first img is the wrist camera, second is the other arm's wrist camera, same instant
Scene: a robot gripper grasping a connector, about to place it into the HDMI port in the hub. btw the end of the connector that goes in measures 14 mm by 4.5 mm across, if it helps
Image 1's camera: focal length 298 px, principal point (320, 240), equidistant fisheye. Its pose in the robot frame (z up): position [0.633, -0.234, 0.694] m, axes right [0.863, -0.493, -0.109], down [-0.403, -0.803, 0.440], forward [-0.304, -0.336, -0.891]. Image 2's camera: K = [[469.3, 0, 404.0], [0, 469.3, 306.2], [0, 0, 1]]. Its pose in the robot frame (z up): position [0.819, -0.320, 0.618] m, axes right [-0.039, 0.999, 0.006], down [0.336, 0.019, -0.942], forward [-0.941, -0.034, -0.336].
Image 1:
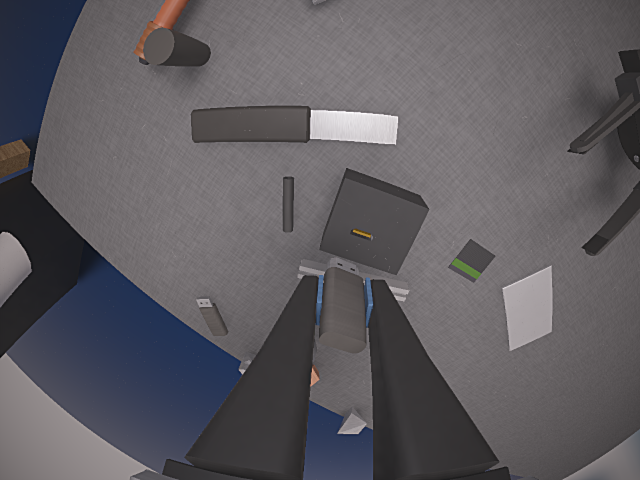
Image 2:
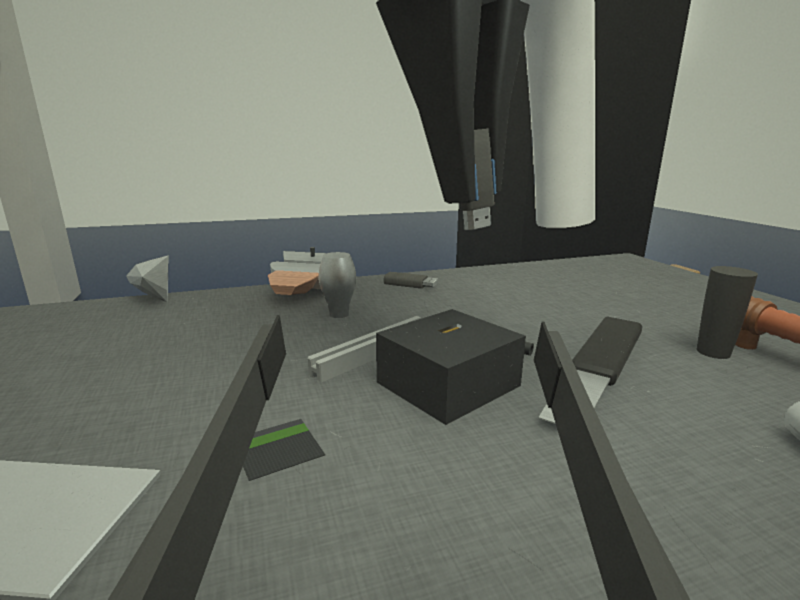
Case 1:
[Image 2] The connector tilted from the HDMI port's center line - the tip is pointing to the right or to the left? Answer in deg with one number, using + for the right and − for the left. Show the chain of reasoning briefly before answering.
Tip at (479, 227)
10 mm back along its center line: (477, 205)
If it were straight, that would be at (480, 205)
The difference has a component of 3.1 px to the left
At about 2.18 px/mm, that's 3.1 / 2.18 = 1.4 mm
Its back end leans asin(1.4 / 10) = 8° that way, so its tip points to the right
Answer: 8

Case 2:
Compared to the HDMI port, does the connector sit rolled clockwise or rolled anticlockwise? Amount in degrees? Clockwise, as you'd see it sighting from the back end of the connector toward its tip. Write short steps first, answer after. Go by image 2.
Across its tip, its midline runs from (467, 230) to (490, 224)
Matched to the HDMI port, that would run from (469, 230) to (488, 224)
So it's rolled about 8° clockwise
Answer: clockwise, 8 deg

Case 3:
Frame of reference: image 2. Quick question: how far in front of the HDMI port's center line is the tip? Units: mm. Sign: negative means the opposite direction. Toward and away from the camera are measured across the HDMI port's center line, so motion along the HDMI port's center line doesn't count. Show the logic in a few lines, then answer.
Image 2: tip at (479, 227), HDMI port at (450, 328)
Image 1: tip at (344, 264), HDMI port at (362, 234)
Let g be the gap along the axis, d the offset away from image 2's camera, and s the offset to the right in image 2
s ≈ 11.1 mm
In image 2 it looks 48.2 mm out along the axis: 0.93 g + 0.38 d - 0.01 s = 48.2
In image 1 it looks -8.5 mm across the axis (right is positive): -0.95 d - 0.32 s = -8.5
Solving: g = 49.8 mm, d = 5.2 mm
Answer: -5.2

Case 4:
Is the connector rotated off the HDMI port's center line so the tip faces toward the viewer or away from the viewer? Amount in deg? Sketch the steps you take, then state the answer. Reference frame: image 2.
If it were straight, the connector would be seen about 80° from end-on
It's seen about 81° from end-on
Its back end leans 81 - 80 = 1° away from the viewer, so its tip points toward the viewer
Answer: toward, 1 deg

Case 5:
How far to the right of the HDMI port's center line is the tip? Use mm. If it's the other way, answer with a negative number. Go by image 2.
11.1
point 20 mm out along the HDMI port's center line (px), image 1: (362, 249)
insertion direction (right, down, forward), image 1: [0.11, -0.44, 0.89]
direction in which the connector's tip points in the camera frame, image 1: [0.07, -0.56, 0.83]
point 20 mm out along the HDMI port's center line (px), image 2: (452, 290)
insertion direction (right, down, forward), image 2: [-0.01, 0.94, 0.34]
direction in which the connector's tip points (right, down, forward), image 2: [0.13, 0.95, 0.30]
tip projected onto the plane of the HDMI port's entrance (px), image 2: (473, 325)
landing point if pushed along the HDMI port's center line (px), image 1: (347, 221)

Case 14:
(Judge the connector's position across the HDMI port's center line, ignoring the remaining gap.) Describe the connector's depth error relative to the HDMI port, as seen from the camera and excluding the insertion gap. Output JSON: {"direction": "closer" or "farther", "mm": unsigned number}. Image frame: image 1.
{"direction": "closer", "mm": 8.4}
